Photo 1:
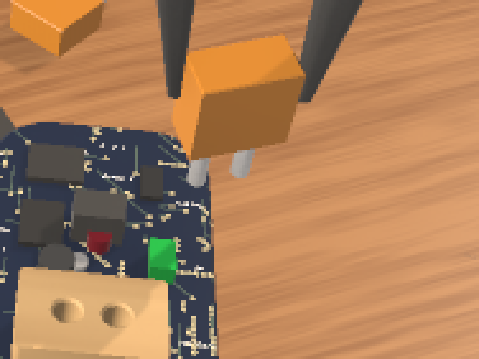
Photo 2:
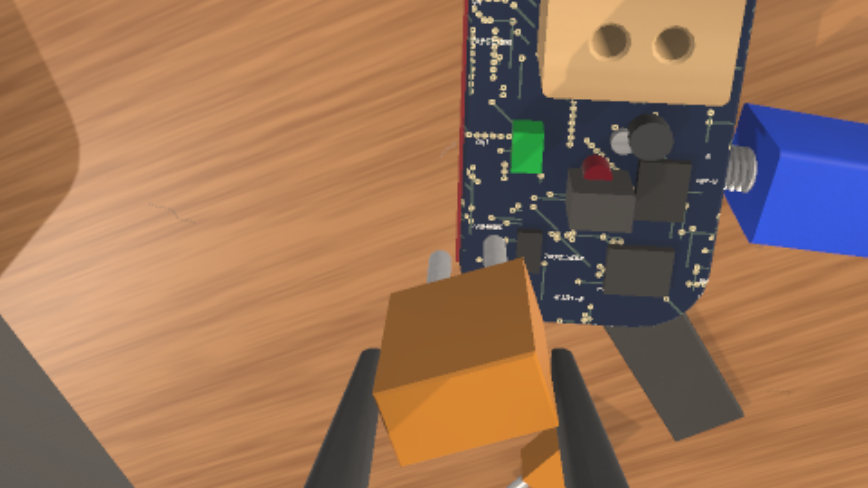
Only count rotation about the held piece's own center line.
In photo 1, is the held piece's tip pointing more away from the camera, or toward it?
Away

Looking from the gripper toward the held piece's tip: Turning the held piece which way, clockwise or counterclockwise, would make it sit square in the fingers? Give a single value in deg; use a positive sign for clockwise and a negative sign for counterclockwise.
+17

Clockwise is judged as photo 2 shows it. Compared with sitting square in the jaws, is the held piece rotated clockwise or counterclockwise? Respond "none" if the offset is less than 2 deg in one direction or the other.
Counterclockwise
